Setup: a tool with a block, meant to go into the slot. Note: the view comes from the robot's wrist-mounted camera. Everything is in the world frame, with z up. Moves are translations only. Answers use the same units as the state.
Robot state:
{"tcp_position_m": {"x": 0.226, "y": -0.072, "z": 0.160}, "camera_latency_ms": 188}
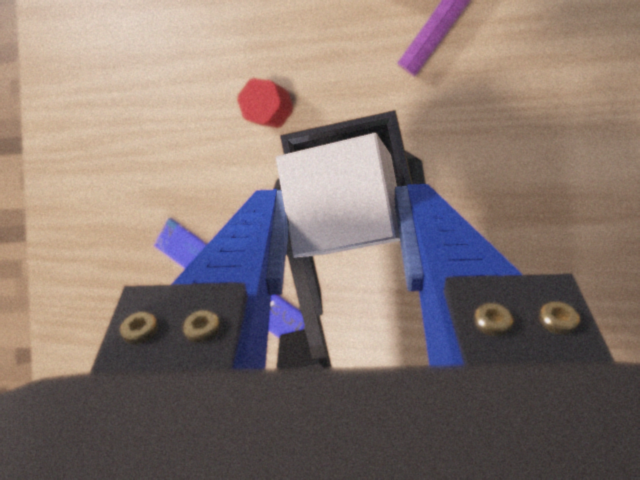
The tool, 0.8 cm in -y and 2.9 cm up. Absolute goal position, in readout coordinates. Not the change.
{"x": 0.226, "y": -0.080, "z": 0.189}
